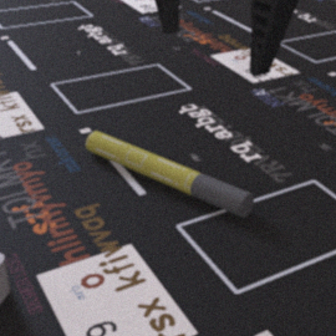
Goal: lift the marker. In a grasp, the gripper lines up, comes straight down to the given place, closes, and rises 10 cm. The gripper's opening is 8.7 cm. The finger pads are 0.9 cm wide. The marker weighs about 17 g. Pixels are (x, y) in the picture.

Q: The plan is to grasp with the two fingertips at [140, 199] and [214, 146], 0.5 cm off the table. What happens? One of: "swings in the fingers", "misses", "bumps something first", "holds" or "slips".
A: holds
